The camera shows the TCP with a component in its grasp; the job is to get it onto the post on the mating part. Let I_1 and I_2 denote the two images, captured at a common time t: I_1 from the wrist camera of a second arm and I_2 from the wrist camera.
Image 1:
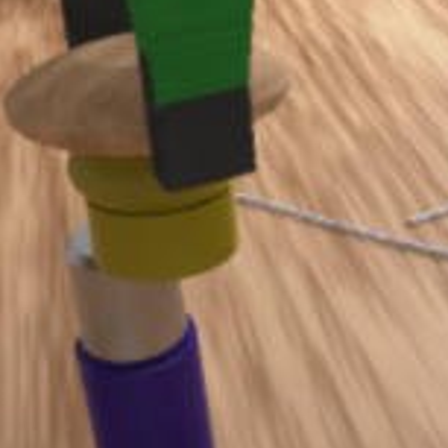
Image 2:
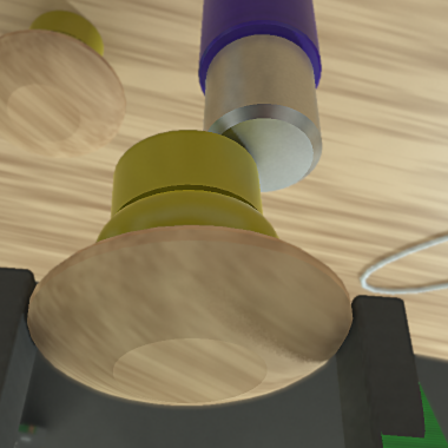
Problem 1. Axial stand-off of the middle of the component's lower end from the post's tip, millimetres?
1.6 mm
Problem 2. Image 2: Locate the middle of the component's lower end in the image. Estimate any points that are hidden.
(185, 180)
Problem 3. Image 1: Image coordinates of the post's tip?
(117, 233)
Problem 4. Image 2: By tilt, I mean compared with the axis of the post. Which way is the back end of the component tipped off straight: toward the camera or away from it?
The back end is tipped away from the camera.
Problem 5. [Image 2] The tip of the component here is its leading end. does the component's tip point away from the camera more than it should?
no
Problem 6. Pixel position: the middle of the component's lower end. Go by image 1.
(166, 249)
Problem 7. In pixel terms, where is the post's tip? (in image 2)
(261, 157)
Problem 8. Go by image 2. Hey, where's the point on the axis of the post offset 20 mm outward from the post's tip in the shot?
(263, 231)
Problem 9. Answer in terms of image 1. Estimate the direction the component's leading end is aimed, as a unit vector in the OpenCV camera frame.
[0.09, 0.93, 0.35]
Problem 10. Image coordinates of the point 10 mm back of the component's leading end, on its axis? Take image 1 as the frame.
(161, 206)
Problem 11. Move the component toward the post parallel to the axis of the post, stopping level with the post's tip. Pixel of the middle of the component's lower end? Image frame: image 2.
(186, 175)
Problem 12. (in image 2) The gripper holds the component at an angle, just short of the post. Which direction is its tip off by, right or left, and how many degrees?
Left, 4 degrees
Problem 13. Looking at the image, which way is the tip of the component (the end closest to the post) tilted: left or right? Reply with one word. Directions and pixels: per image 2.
left
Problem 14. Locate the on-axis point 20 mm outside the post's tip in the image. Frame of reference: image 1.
(102, 152)
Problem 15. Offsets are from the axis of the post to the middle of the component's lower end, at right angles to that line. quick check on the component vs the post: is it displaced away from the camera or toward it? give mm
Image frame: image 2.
away from the camera, 5.8 mm
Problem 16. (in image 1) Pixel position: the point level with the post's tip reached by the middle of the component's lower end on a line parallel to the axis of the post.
(167, 255)
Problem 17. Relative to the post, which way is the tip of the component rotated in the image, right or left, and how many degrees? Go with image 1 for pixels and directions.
Left, 2 degrees
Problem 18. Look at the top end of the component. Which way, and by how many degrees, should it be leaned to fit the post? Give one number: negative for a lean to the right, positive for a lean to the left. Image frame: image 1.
+2°
